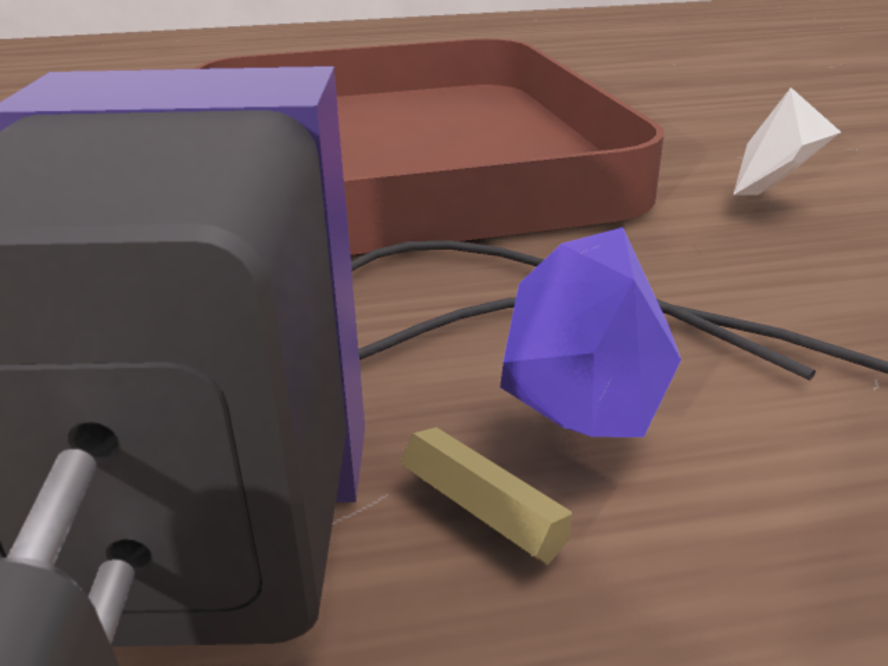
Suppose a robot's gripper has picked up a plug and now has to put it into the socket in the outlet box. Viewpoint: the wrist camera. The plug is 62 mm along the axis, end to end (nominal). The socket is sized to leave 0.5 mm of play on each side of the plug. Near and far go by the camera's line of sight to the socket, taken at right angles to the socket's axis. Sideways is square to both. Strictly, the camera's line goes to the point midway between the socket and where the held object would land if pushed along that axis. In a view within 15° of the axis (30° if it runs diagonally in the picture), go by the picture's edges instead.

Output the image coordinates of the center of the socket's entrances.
(112, 501)
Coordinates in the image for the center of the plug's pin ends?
(99, 517)
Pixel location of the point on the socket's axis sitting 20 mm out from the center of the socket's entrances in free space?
(47, 637)
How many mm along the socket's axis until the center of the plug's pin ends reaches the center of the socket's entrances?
2.2 mm
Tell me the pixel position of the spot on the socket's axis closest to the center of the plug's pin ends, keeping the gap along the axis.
(106, 514)
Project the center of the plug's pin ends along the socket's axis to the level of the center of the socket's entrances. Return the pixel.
(105, 504)
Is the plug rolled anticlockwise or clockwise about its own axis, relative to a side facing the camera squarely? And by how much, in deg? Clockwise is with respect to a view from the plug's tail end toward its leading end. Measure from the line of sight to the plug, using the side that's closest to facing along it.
Anticlockwise, 29°
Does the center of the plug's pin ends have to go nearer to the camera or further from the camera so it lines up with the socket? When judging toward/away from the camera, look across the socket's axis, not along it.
Nearer
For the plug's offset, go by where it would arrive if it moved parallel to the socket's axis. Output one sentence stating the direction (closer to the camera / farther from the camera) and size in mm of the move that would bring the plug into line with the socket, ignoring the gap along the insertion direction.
Move it 0.9 mm closer to the camera.
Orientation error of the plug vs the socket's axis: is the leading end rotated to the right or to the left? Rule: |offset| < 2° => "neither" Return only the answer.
Left
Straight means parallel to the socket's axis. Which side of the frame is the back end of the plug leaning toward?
Right
